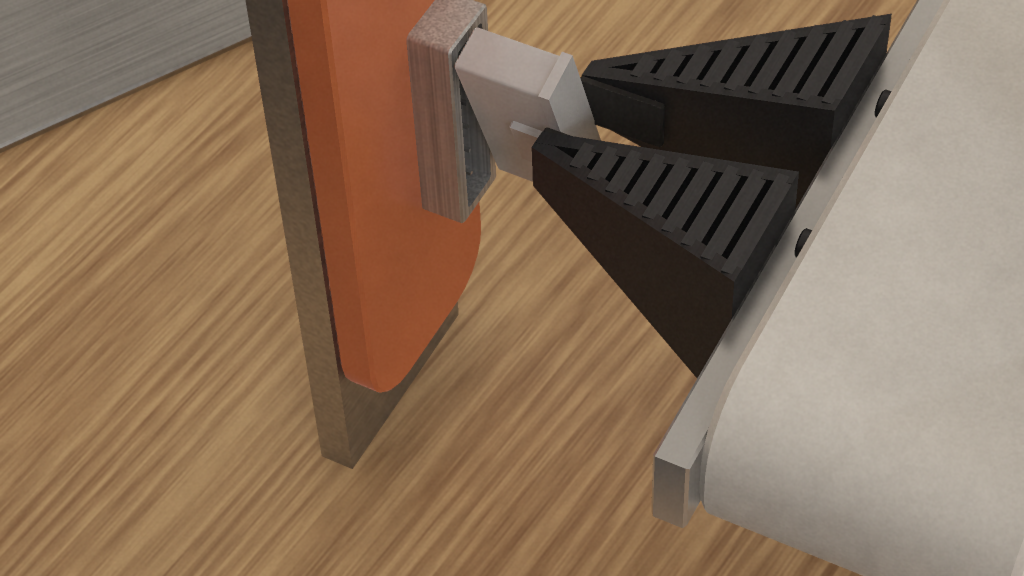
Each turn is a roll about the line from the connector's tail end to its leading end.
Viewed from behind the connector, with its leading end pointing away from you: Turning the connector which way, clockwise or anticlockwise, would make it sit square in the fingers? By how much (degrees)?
Clockwise, 18°

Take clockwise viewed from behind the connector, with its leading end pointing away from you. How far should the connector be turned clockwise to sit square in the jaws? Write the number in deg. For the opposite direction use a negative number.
18

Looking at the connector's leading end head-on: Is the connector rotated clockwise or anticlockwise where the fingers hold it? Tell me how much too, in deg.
Clockwise, 18°
